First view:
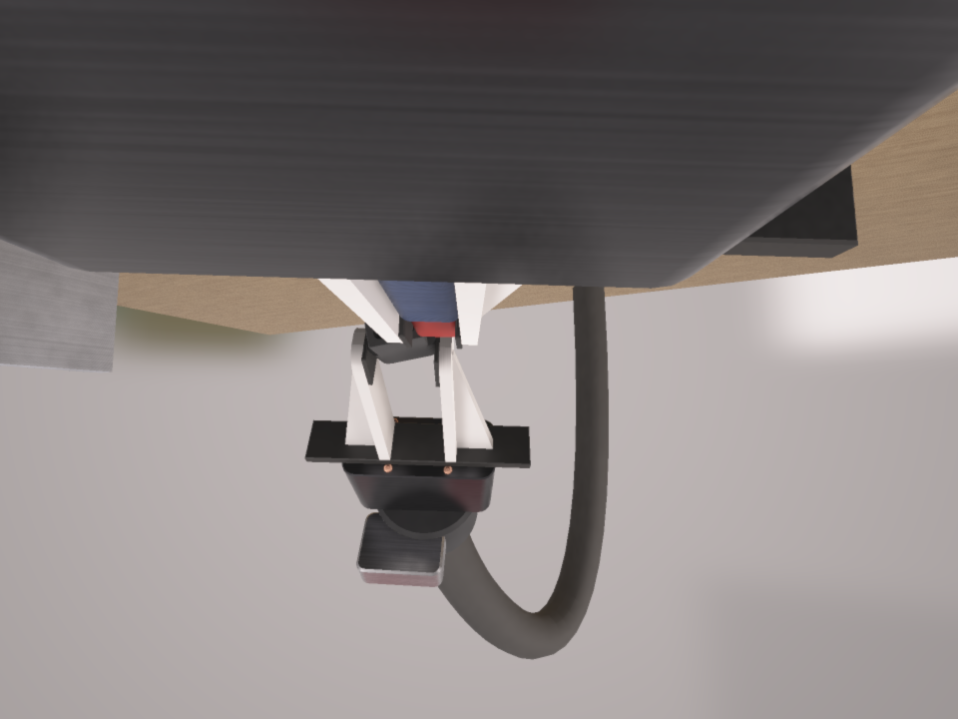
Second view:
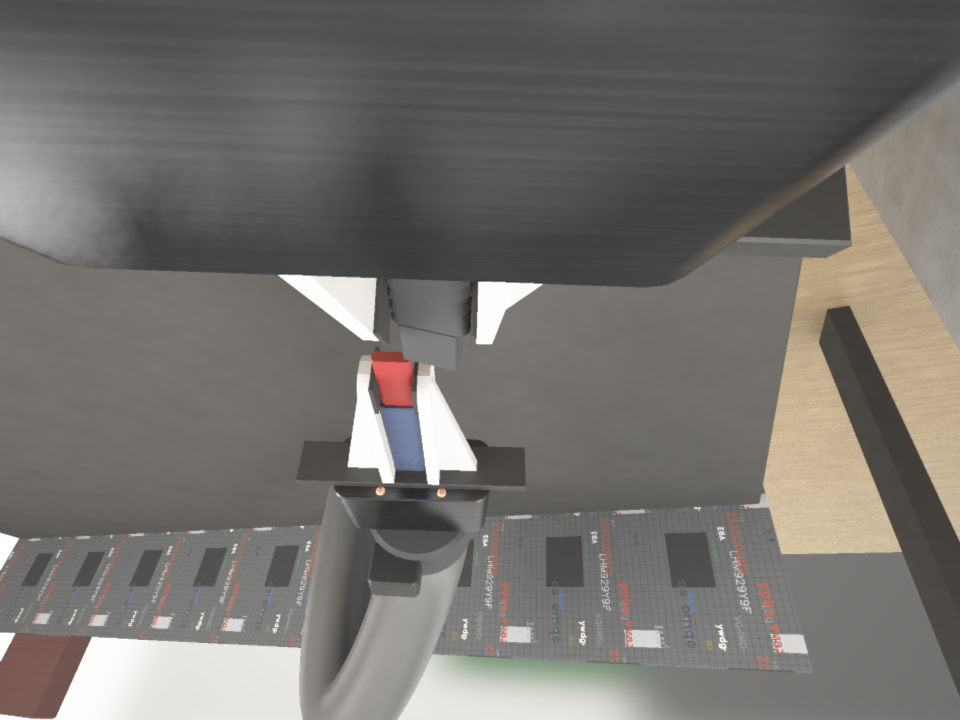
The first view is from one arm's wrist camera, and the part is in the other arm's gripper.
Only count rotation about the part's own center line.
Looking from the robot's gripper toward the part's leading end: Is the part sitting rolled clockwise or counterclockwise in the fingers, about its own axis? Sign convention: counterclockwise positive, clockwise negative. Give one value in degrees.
-13.2

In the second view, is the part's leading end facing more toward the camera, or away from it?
Away

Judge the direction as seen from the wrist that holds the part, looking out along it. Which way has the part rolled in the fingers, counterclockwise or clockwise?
Clockwise
